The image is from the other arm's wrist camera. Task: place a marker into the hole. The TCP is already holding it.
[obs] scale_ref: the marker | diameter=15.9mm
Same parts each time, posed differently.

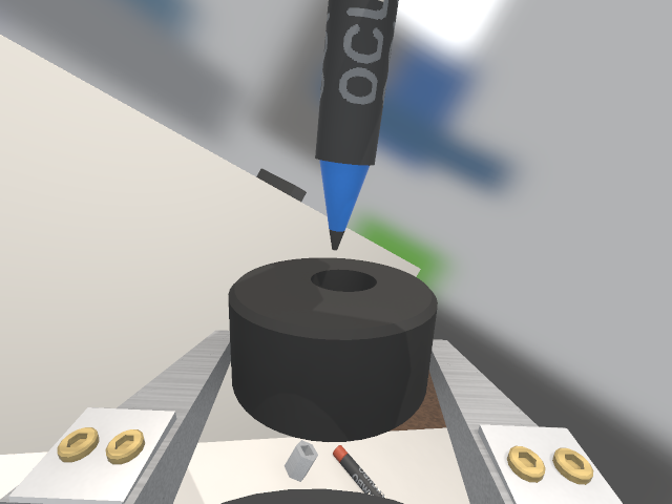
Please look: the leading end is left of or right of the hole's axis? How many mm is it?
left, 3.1 mm
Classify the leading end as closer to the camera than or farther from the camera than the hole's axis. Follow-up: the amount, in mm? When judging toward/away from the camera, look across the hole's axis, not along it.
farther, 2.5 mm
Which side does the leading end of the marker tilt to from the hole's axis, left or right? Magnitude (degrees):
left, 4.0°
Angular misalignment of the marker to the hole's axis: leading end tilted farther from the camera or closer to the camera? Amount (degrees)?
farther, 5.8°

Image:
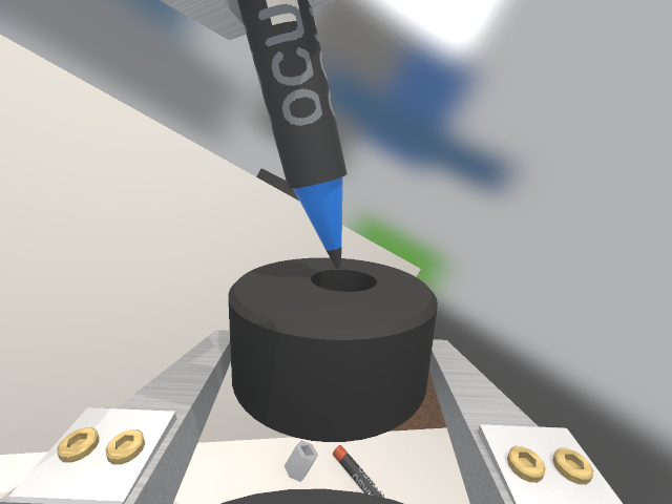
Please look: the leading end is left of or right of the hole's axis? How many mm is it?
left, 1.7 mm
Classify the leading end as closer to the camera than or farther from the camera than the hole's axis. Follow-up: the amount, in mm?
closer, 0.4 mm
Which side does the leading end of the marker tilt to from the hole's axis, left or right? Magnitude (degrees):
right, 15.0°
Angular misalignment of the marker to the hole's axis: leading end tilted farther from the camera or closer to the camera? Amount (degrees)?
farther, 5.1°

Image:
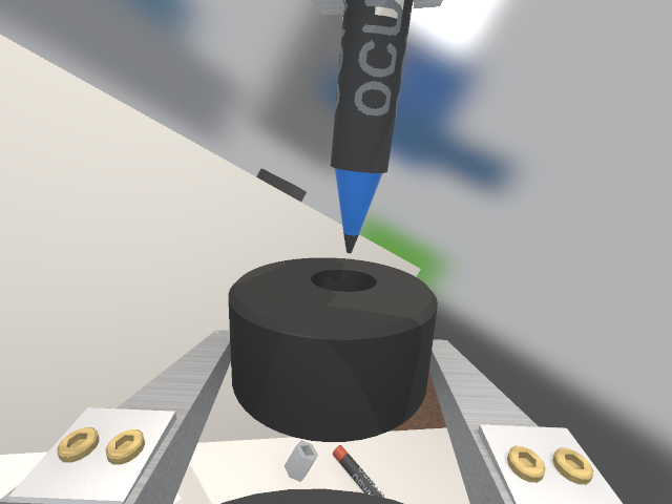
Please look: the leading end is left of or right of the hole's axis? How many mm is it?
right, 1.1 mm
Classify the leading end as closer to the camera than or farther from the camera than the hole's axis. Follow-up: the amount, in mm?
farther, 6.4 mm
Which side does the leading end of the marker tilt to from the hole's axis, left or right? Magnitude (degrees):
left, 3.3°
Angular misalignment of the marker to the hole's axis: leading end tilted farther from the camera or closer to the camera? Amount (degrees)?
farther, 6.6°

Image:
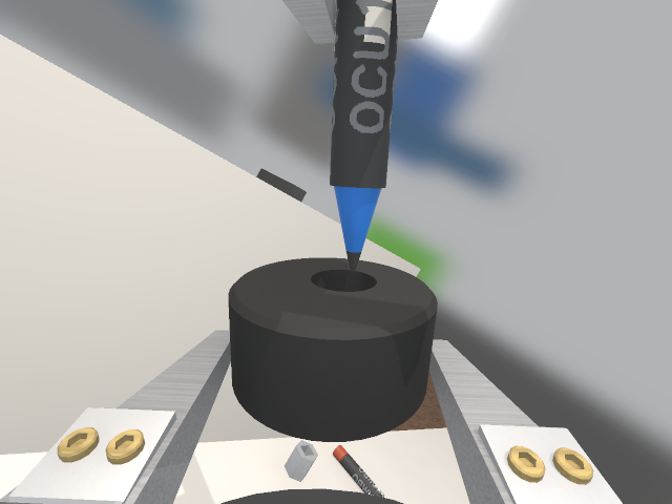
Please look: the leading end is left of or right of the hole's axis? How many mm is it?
right, 2.5 mm
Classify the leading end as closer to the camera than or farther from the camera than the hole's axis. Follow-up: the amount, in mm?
farther, 4.3 mm
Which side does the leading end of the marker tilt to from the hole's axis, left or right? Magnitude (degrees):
0.0°
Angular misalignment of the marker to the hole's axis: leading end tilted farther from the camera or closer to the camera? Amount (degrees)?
0.0°

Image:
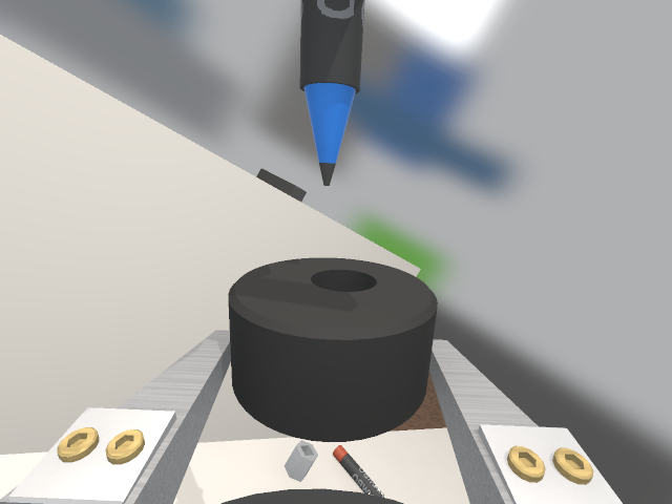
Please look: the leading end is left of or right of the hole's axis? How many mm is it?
left, 6.1 mm
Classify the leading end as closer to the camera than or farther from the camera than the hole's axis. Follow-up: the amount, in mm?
farther, 4.6 mm
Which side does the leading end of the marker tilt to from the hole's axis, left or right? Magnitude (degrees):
0.0°
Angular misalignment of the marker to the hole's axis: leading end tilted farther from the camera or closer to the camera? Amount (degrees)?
0.0°

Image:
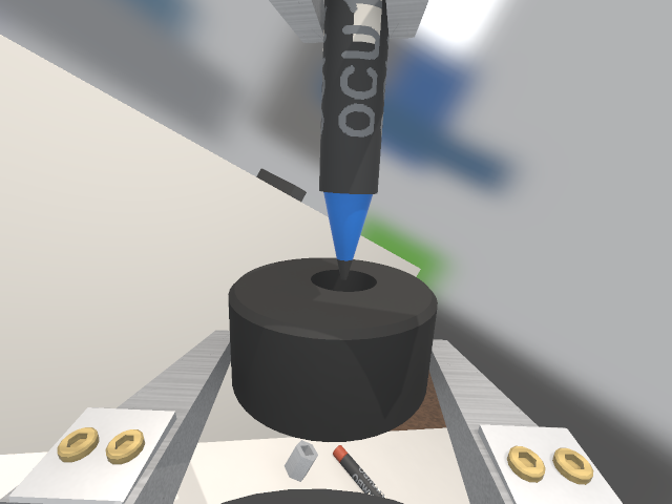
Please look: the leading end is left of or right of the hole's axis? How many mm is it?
0.0 mm
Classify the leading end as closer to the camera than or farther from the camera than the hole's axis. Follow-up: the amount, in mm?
0.0 mm
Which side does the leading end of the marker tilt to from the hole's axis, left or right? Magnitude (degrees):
0.0°
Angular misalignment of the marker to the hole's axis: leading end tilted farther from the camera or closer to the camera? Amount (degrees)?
0.0°
